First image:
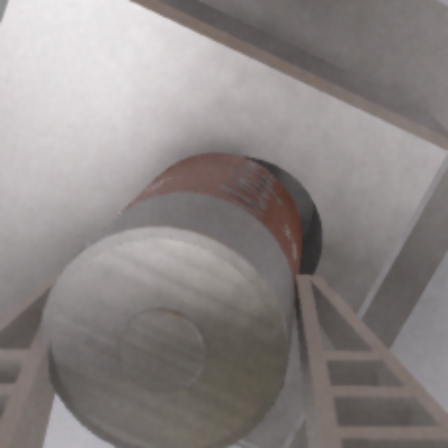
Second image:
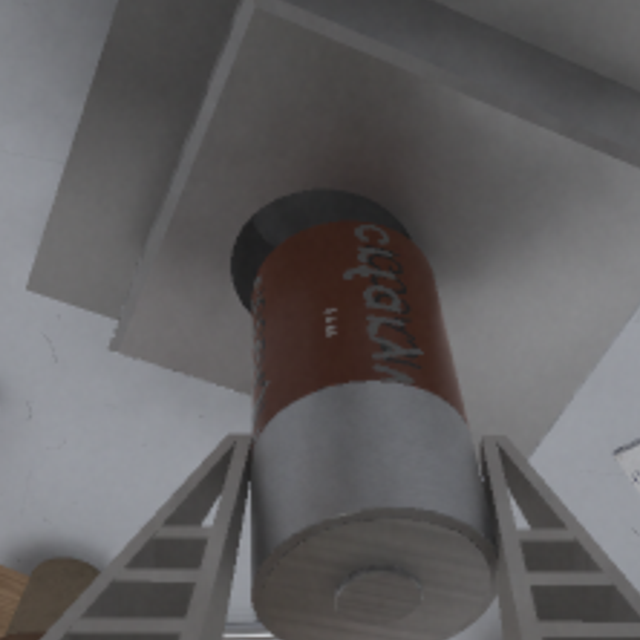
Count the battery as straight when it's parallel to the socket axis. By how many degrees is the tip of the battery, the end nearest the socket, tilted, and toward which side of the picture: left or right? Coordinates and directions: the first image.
5° to the right
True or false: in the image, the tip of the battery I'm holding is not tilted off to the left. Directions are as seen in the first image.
True
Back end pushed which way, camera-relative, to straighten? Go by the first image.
Away from the camera.
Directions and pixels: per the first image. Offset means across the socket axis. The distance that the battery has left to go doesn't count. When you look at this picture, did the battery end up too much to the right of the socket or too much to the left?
left
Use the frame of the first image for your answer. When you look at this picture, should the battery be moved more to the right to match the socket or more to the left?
right
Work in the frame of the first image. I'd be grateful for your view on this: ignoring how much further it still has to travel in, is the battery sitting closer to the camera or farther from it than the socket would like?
closer
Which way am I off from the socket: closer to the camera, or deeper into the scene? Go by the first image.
Closer to the camera.
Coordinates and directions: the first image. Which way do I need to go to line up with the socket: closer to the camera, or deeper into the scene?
Deeper into the scene.
